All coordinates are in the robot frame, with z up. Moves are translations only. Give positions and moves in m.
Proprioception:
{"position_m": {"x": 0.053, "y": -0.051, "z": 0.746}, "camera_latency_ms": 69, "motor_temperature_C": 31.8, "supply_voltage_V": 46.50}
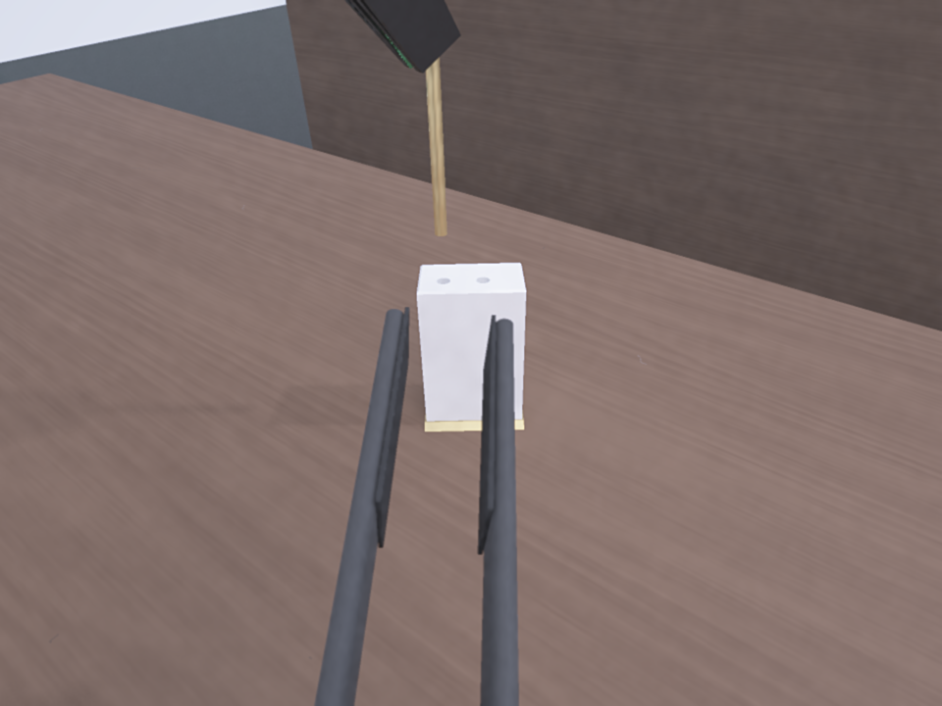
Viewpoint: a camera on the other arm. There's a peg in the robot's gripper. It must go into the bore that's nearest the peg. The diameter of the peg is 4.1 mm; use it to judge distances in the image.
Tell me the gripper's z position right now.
0.746 m
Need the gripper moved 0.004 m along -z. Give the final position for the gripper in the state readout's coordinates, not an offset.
{"x": 0.053, "y": -0.051, "z": 0.742}
